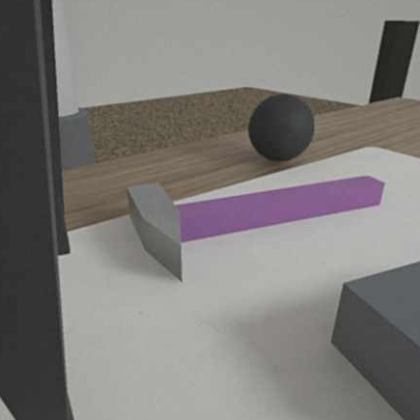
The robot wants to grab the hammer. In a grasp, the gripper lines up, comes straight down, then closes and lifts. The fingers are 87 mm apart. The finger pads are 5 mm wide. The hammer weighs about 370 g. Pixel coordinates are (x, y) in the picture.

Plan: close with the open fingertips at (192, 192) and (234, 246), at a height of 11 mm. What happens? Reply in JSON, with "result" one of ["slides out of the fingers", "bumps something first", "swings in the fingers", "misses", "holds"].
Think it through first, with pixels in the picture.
Way in: clear.
The fingers overlap it by 7 mm from their tips.
Width at the pads: 21 mm
Once gripped, the pads press on it head-on.
Weight: about 370 g
Center of mass: (171, 219), 27 mm horizontally from the middle of where it's gripped
The pads can hold that.
Answer: {"result": "holds"}
